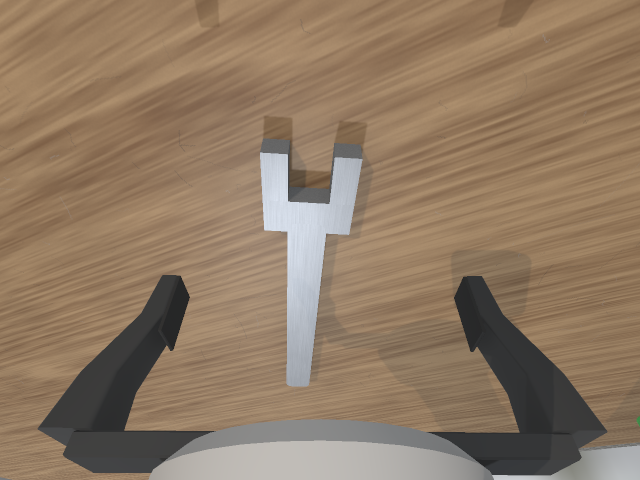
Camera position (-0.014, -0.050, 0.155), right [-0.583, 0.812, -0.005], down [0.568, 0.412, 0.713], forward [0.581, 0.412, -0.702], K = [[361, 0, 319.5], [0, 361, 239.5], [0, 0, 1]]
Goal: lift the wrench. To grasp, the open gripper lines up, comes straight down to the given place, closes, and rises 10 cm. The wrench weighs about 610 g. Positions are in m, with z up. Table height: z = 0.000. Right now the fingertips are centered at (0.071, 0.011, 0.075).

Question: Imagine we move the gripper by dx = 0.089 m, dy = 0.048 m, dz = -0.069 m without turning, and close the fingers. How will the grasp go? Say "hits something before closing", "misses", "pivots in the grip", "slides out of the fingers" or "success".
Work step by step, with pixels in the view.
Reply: Open fingertips: (232, 294) and (374, 295)
Their height above the table: 0.006 m
Way in: clear.
The fingers overlap it by 0.006 m from their tips.
Width at the pads: 0.021 m
Once gripped, the pads press on it head-on.
Weight: about 610 g
Center of mass: (303, 295), 0.000 m horizontally from the middle of where it's gripped
The pads can hold that.
Answer: success
